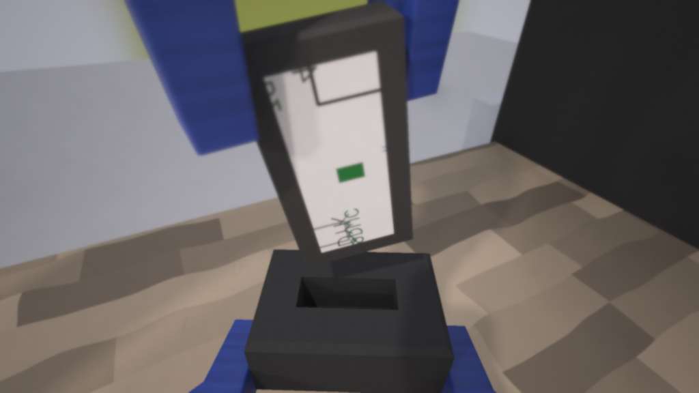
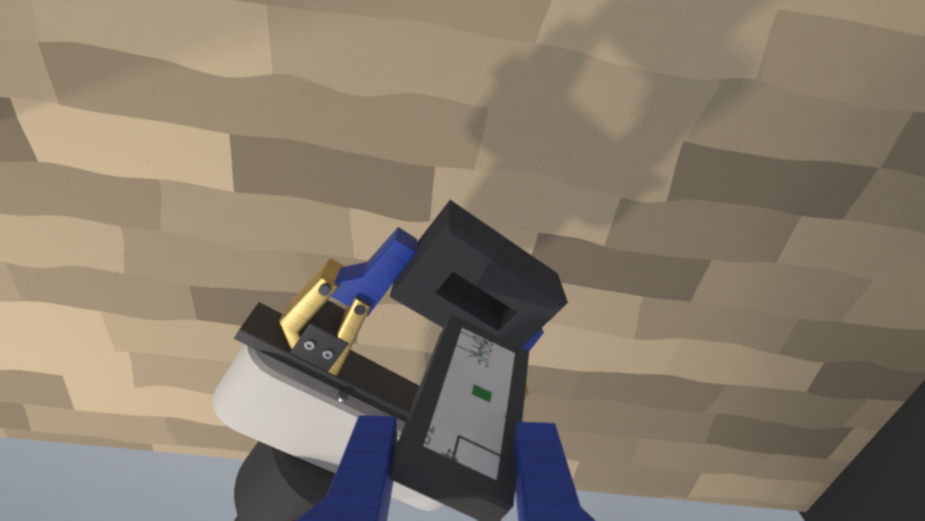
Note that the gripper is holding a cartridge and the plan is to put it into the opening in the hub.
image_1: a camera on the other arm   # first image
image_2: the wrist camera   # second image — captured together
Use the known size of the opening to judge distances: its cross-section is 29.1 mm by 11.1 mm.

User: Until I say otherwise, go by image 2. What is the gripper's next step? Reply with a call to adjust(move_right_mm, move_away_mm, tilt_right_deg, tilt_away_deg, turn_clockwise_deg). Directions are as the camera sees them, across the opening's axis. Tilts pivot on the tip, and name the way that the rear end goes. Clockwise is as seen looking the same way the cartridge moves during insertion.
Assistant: adjust(-1.9, -0.9, 11, 1, 13)
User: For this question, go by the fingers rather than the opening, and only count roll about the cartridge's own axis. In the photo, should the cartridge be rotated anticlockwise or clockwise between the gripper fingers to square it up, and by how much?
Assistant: It should be rotated 22° anticlockwise between the fingers.
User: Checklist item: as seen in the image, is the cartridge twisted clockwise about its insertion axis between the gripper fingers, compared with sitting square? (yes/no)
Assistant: Yes
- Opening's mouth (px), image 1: [347, 292]
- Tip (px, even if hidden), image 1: [356, 241]
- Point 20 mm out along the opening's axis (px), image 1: [348, 243]
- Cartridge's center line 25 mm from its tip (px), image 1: [340, 165]
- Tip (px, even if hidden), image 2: [484, 340]
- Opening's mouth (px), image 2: [476, 302]
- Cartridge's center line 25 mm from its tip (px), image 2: [470, 398]
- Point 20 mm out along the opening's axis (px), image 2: [478, 338]
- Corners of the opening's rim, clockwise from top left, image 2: [452, 271], [517, 312], [498, 331], [434, 292]
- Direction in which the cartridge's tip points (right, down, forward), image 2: [0.20, -0.47, 0.86]
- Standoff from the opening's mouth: 20 mm
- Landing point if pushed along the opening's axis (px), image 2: [482, 304]
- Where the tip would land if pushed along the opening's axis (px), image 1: [354, 291]
